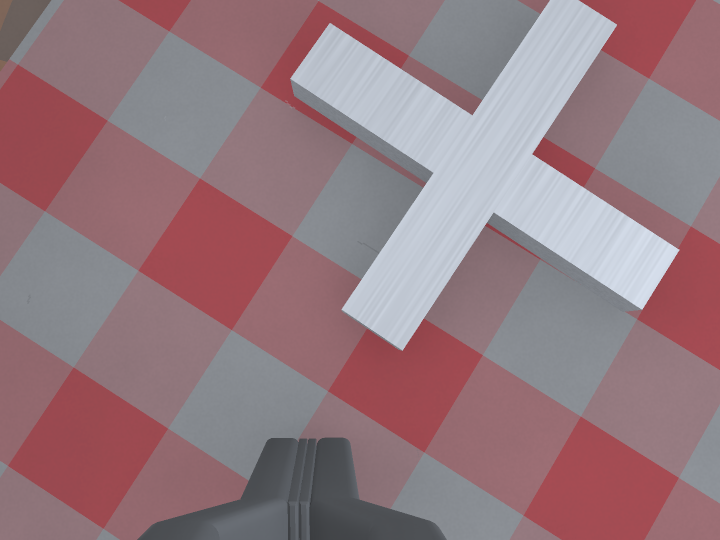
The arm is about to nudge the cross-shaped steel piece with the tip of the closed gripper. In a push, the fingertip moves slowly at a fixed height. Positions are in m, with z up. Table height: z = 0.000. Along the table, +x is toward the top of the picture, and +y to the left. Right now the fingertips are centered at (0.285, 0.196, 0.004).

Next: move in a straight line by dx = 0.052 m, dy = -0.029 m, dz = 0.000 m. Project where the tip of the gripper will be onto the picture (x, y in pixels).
(427, 262)

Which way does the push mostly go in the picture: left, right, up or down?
up

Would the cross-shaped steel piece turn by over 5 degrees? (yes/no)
no
